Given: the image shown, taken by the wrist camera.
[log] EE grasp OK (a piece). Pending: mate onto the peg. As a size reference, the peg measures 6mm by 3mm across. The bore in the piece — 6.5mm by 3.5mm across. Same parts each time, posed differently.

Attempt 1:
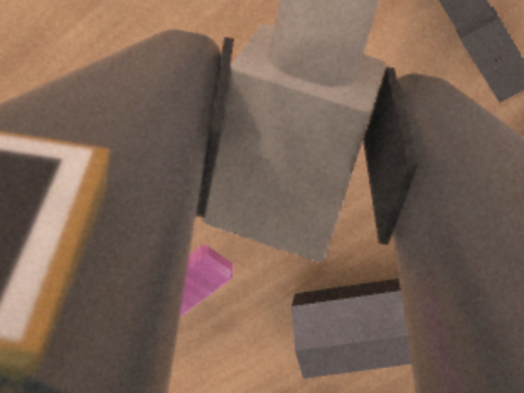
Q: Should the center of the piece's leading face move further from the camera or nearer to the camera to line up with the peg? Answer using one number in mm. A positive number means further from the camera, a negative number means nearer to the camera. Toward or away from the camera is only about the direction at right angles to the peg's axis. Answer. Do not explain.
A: 3.7
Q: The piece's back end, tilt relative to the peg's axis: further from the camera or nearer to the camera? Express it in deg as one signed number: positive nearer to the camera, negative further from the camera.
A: 18
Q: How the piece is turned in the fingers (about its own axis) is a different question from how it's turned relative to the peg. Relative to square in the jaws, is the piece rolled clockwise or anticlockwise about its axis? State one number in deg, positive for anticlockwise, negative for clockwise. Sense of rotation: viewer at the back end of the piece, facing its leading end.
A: -15
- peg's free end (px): (220, 258)
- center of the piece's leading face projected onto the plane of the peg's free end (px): (205, 265)
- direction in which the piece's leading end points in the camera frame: [-0.22, 0.84, 0.49]
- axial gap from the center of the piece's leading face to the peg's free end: 13.0 mm

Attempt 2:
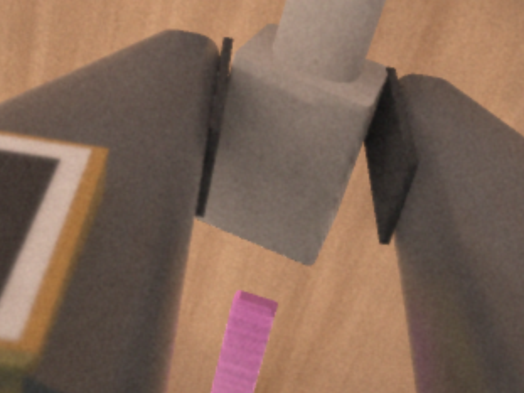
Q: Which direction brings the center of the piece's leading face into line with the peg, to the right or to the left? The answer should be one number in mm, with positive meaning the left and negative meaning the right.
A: -1.3
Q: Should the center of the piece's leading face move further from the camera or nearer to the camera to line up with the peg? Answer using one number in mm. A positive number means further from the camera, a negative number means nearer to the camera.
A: -0.1
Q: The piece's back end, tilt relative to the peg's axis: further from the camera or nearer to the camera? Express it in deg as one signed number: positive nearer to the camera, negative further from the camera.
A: -5
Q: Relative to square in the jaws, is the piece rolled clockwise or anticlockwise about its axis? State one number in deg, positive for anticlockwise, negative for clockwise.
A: -19
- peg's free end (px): (256, 299)
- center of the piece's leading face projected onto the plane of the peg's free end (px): (246, 296)
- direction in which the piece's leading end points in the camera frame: [-0.28, 0.87, 0.41]
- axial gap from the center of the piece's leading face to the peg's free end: 14.3 mm

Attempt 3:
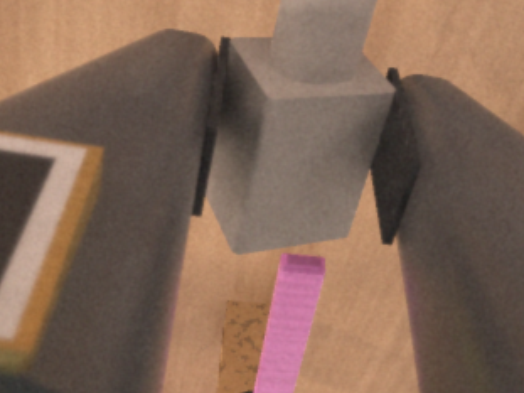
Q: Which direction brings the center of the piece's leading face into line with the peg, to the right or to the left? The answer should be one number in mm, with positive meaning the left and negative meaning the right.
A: -5.0
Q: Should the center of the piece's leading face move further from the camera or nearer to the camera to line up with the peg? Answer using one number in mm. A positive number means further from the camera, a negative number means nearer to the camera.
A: -1.1
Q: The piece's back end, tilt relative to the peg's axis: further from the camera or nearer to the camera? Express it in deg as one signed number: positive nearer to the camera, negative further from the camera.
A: -10
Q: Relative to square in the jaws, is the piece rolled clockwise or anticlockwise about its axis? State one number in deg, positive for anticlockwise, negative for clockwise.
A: 23
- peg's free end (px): (303, 260)
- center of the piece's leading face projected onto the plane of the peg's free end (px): (268, 246)
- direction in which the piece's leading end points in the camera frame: [-0.22, 0.84, 0.49]
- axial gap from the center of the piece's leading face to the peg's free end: 6.8 mm

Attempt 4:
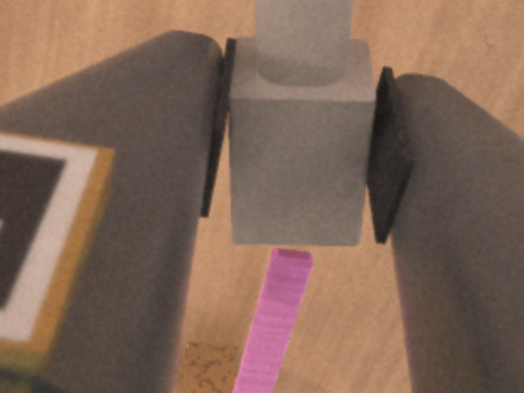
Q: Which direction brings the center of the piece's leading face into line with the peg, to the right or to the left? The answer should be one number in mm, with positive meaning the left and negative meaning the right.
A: -1.3
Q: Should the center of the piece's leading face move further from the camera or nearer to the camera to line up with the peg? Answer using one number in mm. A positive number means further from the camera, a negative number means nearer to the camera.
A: 4.0
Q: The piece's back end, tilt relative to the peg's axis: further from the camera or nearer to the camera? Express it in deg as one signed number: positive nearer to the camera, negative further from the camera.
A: 3
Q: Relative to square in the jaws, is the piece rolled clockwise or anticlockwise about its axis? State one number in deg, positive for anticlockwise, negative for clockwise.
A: 0
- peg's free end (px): (293, 253)
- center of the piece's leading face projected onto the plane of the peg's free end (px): (278, 271)
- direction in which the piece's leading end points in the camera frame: [-0.04, 0.83, 0.56]
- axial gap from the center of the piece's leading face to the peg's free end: 11.5 mm

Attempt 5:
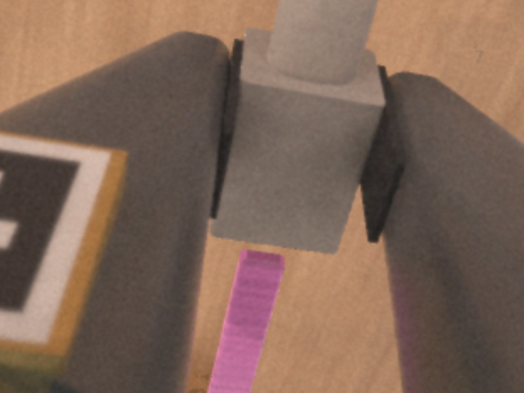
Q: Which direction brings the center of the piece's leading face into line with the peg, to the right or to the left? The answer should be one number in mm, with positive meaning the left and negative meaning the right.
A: 0.0
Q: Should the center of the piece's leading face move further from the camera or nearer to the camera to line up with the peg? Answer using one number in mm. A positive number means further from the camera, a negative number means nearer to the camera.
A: 0.0
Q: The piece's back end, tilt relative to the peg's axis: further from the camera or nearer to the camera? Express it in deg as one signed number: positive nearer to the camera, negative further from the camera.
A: 0
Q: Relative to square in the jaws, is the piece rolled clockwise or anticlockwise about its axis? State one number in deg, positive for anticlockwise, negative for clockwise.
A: 0
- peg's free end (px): (263, 256)
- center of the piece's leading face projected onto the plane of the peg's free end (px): (263, 256)
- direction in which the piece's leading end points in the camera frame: [-0.22, 0.84, 0.49]
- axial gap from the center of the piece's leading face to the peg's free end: 7.5 mm

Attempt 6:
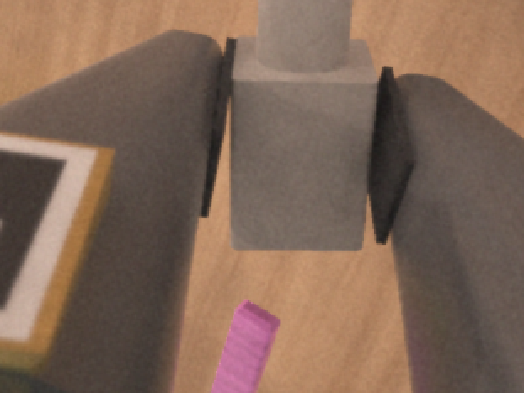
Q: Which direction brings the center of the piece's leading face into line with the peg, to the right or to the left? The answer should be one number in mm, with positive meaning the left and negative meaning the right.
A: 0.8
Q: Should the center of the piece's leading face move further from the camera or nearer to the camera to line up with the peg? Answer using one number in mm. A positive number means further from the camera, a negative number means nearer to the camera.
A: -1.3
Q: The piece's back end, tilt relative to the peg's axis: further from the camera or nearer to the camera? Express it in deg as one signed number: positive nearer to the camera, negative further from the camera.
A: -3
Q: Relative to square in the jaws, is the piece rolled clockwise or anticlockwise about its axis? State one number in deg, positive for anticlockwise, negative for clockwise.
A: 0
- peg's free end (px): (259, 312)
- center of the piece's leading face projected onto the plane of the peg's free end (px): (267, 307)
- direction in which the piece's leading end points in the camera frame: [-0.05, 0.91, 0.42]
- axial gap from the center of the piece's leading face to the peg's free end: 15.5 mm

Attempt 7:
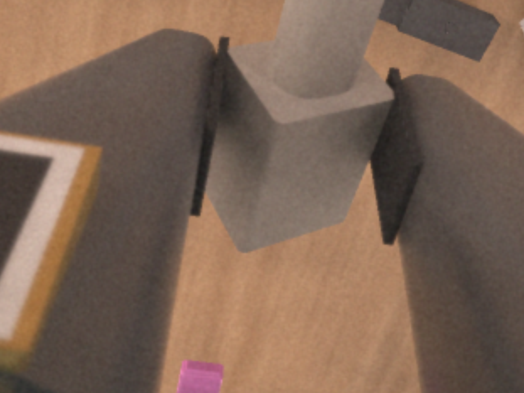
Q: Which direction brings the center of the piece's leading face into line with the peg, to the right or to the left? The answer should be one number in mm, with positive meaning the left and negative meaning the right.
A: 4.2
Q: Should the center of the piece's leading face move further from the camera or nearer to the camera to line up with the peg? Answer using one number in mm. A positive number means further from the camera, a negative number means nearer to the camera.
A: -2.8
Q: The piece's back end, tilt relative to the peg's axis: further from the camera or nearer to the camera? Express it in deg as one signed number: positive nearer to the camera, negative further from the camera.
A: 13
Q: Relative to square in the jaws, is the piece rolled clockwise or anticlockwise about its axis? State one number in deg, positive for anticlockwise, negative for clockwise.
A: 30
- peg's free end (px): (203, 366)
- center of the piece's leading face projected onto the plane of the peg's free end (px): (235, 357)
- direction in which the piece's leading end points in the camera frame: [-0.24, 0.75, 0.62]
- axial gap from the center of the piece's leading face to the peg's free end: 28.0 mm

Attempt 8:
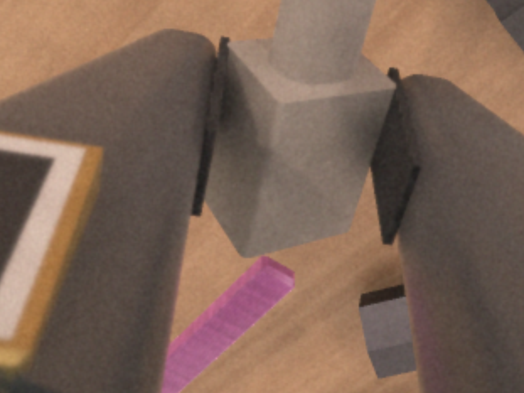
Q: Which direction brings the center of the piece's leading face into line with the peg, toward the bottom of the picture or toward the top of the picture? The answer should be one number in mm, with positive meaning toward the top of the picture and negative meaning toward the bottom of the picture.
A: -5.9
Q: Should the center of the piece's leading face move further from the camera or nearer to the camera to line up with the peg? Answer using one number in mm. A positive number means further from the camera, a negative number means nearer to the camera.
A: 5.7
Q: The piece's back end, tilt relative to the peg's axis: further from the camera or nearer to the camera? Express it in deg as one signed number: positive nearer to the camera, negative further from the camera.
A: 14
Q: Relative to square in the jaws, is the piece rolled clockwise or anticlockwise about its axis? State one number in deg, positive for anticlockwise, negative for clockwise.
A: 30
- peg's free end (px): (281, 268)
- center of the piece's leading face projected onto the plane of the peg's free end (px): (233, 252)
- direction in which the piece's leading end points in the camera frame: [-0.22, 0.84, 0.49]
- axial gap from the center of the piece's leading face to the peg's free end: 8.7 mm
